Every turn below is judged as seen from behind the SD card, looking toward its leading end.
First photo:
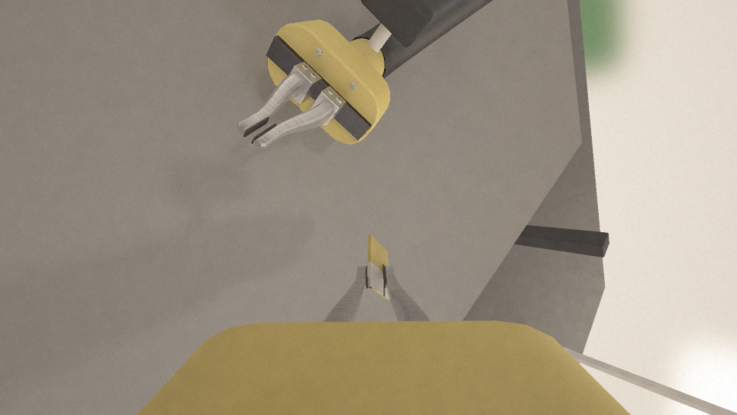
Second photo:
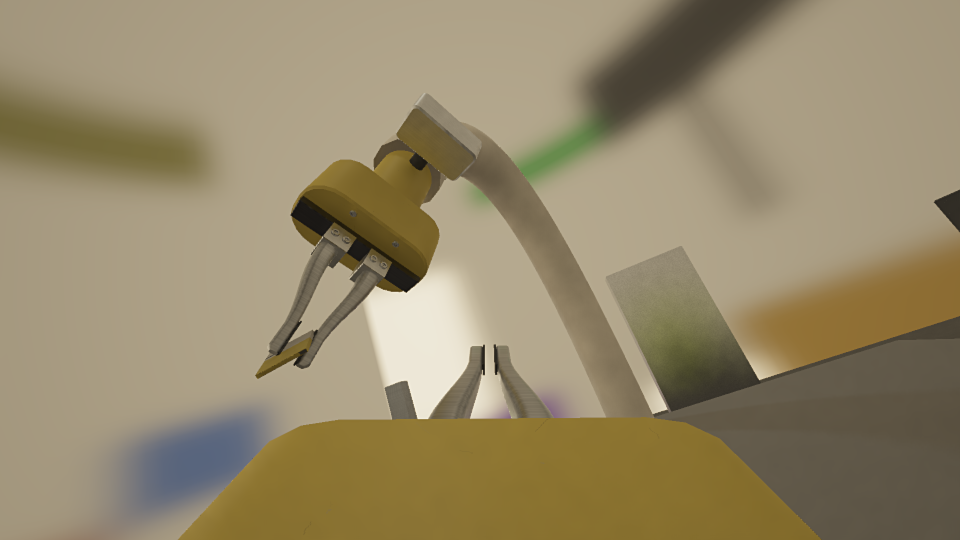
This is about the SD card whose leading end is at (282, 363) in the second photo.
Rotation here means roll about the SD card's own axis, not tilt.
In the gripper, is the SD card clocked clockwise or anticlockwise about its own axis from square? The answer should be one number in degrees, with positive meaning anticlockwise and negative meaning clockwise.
27
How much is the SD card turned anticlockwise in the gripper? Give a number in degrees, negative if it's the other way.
27
